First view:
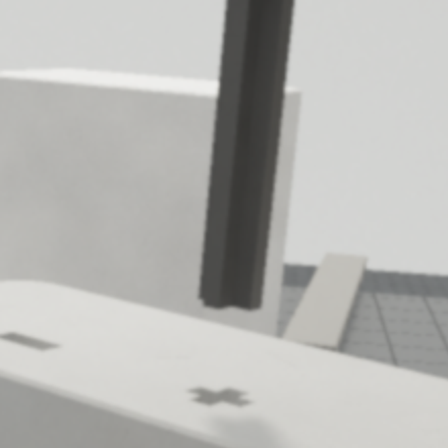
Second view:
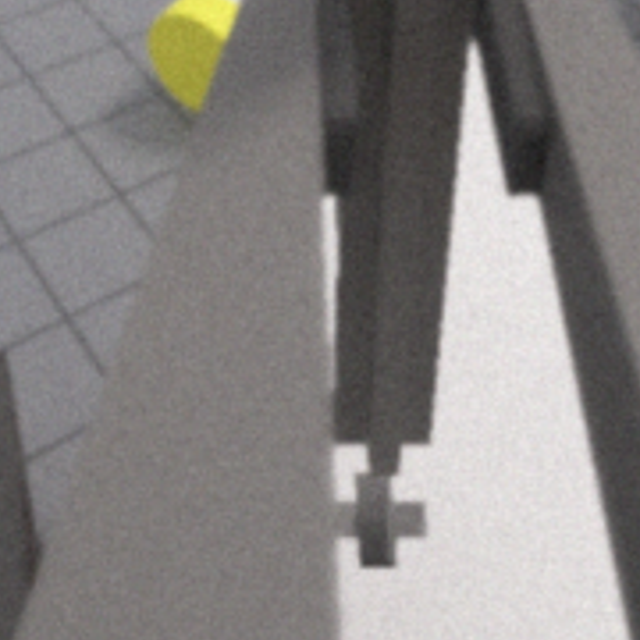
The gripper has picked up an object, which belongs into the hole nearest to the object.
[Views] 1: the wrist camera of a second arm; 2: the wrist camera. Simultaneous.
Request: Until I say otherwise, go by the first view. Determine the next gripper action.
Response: It's lined up and straight, so guide it straight in.
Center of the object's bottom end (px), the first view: x=229, y=303
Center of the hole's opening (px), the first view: x=219, y=396
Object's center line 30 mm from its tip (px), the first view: x=254, y=57
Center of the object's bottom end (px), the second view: x=380, y=431
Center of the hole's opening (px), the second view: x=375, y=518
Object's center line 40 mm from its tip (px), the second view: x=405, y=48
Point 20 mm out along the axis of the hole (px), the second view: x=385, y=368
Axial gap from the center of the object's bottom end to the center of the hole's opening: 0.012 m
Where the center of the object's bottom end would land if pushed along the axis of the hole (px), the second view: x=374, y=521
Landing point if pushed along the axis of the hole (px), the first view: x=220, y=396
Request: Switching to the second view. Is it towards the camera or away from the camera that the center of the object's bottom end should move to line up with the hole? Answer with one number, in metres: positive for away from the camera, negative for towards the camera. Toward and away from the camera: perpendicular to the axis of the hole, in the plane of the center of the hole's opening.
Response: 0.000
